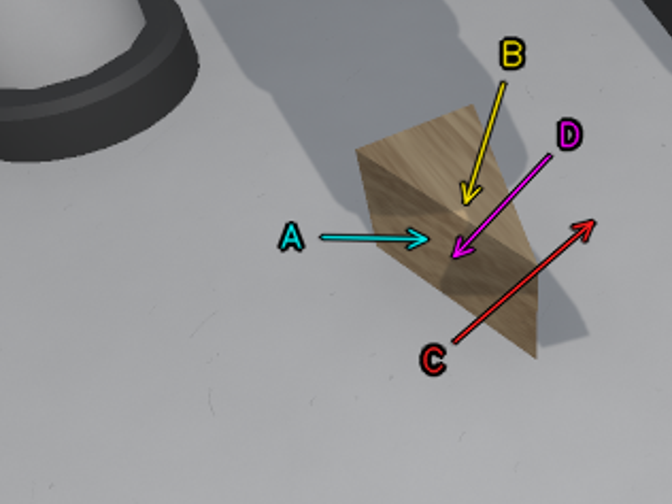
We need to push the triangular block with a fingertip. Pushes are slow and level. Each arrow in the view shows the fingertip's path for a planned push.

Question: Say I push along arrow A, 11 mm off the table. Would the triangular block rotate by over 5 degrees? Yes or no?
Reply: Yes
